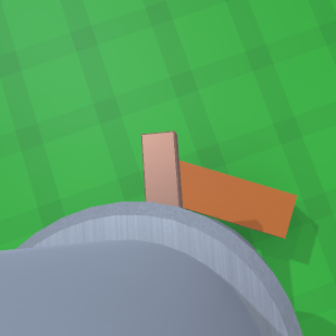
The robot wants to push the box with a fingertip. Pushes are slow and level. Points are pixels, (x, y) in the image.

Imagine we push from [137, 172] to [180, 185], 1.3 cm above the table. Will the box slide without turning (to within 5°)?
Yes.
